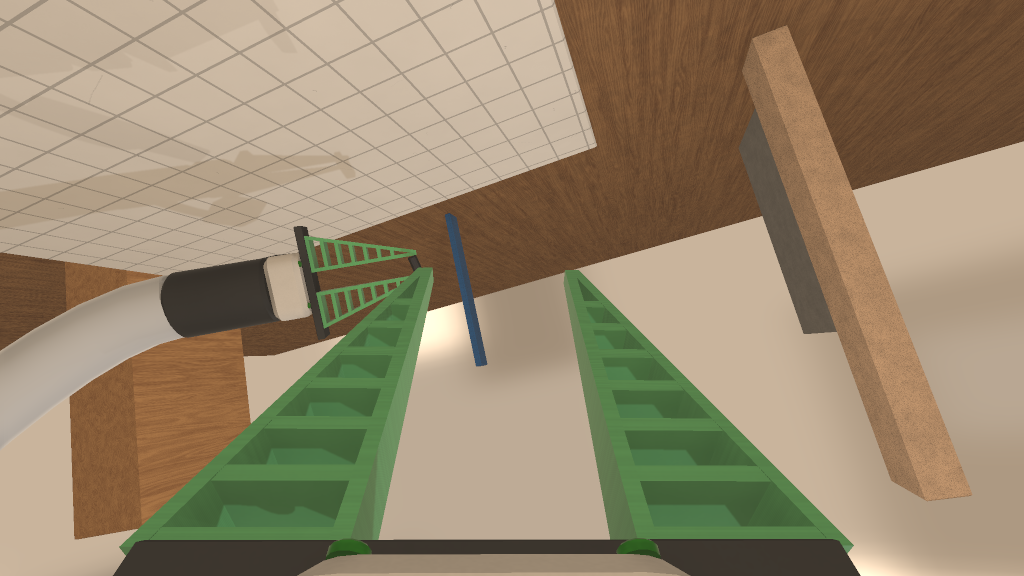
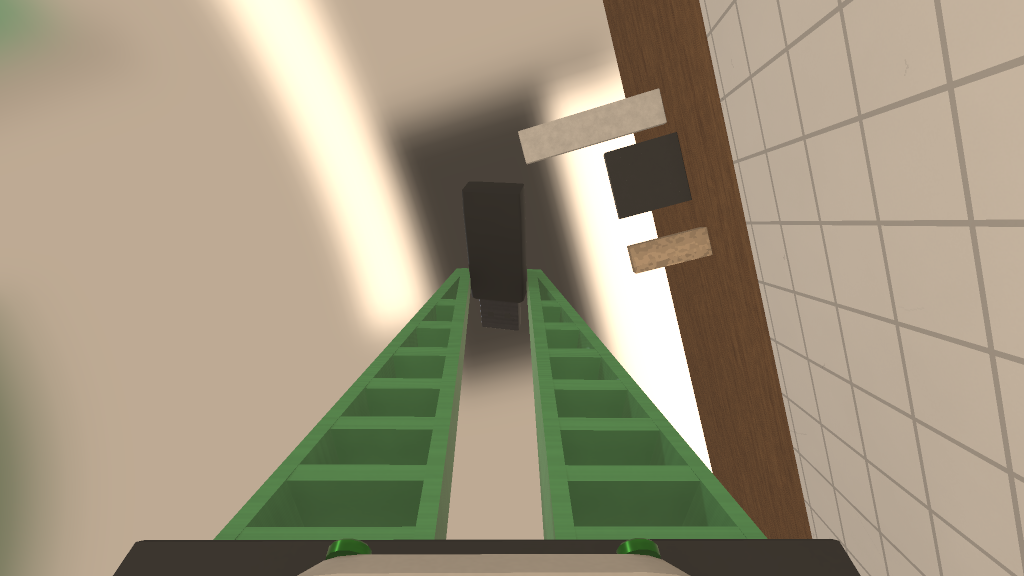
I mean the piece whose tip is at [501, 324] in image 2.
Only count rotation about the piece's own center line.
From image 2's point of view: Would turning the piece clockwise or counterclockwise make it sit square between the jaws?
counterclockwise
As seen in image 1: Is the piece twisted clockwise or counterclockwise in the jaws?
counterclockwise
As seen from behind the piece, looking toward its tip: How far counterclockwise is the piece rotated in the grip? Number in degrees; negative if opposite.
-13.2
